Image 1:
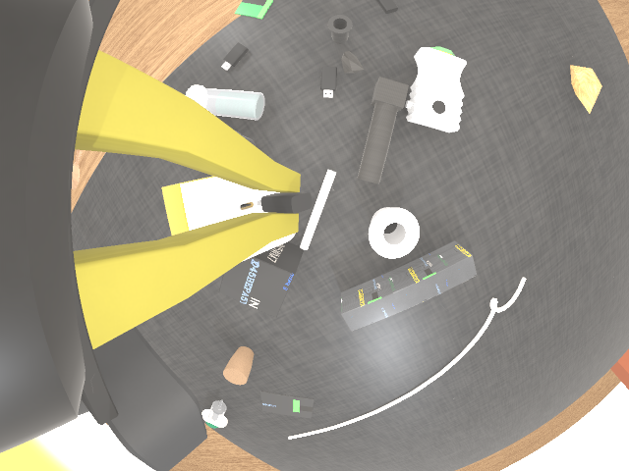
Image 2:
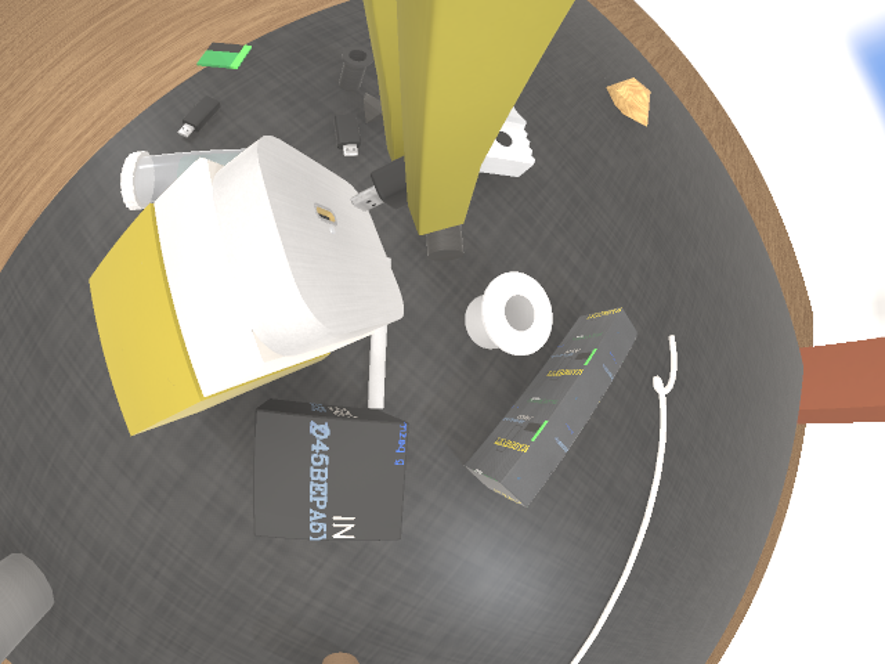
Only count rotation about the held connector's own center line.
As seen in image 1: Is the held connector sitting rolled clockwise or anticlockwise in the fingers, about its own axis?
anticlockwise

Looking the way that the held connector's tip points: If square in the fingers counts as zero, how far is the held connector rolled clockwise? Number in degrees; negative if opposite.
-14

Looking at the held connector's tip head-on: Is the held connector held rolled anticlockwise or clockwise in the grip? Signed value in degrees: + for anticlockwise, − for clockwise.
-14

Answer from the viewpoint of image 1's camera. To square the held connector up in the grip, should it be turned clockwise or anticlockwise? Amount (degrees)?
14 degrees clockwise
